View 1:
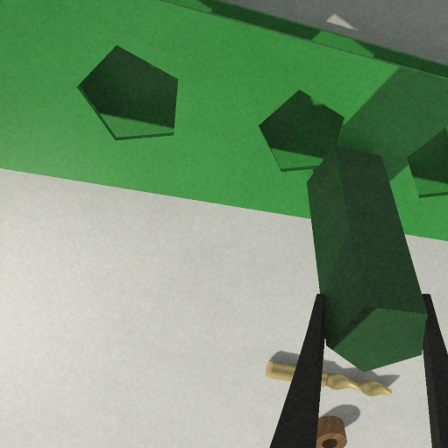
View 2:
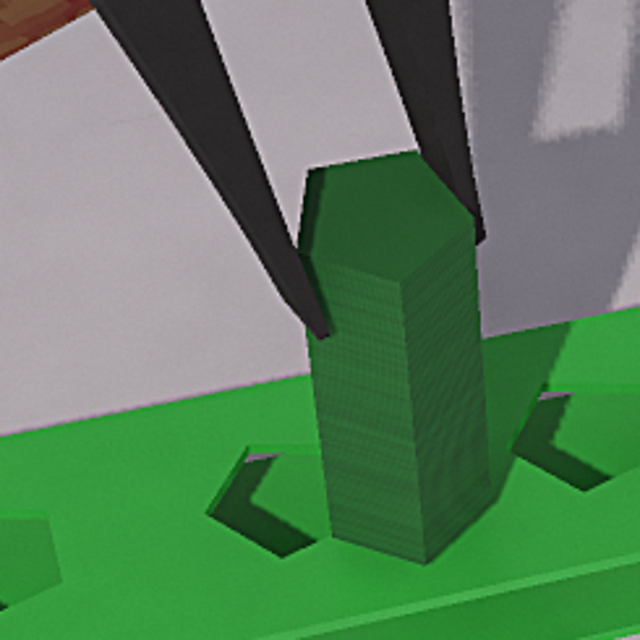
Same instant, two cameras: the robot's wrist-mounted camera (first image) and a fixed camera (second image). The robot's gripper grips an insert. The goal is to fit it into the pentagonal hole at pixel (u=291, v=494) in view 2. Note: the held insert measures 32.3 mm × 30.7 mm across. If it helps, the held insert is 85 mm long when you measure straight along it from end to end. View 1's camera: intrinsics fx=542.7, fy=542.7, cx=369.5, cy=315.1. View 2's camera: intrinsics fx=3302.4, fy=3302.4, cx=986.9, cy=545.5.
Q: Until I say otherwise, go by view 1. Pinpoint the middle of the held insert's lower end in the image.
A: [347, 179]
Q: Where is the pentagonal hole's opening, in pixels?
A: [303, 135]
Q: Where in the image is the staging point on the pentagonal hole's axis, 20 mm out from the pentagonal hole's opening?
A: [309, 158]
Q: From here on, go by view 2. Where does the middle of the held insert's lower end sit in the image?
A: [406, 500]
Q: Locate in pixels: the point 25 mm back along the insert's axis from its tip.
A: [399, 422]
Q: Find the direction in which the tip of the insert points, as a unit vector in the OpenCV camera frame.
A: [-0.08, 0.59, 0.80]
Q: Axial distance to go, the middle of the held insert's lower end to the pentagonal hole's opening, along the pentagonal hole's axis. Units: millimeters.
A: 4 mm
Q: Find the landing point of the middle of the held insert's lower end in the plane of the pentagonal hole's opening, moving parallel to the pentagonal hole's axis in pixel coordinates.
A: [408, 515]
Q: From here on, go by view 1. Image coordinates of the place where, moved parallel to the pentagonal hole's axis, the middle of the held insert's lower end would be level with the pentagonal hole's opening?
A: [346, 174]
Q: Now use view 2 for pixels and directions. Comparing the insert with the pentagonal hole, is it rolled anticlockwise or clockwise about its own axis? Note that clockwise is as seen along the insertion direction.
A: anticlockwise
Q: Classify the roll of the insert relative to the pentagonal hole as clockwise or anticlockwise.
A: anticlockwise
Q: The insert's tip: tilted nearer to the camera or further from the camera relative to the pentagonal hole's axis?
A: further
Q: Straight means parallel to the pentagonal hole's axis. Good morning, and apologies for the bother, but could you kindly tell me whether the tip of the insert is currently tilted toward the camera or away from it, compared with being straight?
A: Away
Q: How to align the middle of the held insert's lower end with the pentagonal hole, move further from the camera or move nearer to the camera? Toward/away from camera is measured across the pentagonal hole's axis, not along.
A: further
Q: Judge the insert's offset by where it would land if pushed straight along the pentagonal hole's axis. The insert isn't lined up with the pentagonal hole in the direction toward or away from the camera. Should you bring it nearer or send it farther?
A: Farther
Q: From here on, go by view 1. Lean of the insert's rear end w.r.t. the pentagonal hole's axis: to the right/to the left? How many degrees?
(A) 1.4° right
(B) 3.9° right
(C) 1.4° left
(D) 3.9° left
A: D
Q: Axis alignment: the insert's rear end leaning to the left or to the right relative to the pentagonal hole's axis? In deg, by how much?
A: left, 3.9°
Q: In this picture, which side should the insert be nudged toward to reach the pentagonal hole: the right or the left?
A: It should be nudged toward the left.
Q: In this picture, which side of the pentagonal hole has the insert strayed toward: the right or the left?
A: It has strayed toward the right.
